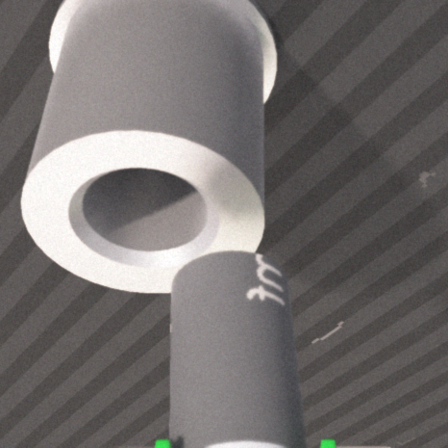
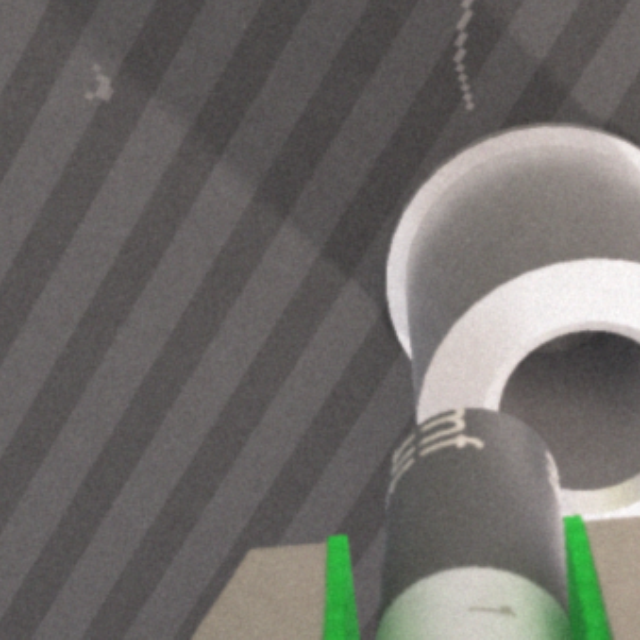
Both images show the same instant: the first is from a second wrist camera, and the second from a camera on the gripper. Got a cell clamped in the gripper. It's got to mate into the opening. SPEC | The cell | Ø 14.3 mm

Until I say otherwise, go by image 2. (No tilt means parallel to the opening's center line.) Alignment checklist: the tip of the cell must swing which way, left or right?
left

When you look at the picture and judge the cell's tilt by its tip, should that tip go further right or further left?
The tip should go further left.
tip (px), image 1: (229, 285)
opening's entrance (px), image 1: (144, 221)
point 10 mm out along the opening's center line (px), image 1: (136, 282)
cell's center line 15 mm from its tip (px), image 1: (235, 394)
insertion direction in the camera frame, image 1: [0.01, -0.75, 0.67]
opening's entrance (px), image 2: (590, 420)
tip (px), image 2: (472, 480)
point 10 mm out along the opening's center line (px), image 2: (607, 475)
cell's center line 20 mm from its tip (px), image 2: (475, 620)
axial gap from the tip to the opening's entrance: 9.8 mm
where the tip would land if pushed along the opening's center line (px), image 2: (464, 426)
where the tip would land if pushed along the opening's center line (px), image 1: (231, 224)
